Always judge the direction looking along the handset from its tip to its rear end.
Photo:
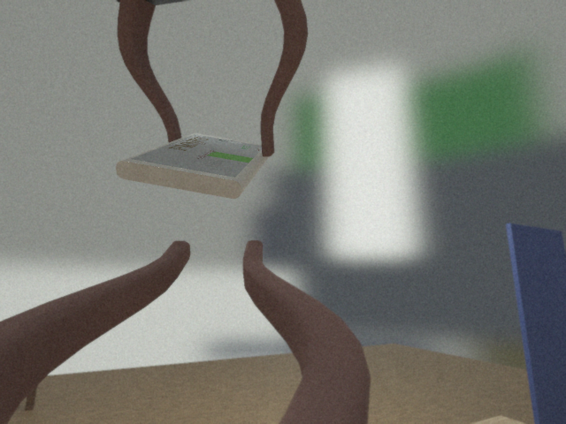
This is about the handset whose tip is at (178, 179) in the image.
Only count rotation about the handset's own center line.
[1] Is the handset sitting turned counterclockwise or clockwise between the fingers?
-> clockwise
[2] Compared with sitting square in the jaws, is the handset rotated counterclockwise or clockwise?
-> clockwise
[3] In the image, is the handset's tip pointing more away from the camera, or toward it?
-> toward
